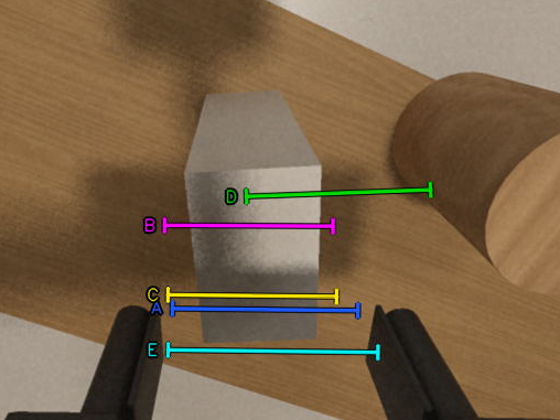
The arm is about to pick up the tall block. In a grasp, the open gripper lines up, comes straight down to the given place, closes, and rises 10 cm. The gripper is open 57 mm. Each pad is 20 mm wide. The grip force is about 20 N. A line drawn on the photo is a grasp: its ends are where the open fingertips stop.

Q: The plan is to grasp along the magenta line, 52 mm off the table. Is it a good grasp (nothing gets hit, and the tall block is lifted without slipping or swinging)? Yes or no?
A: Yes
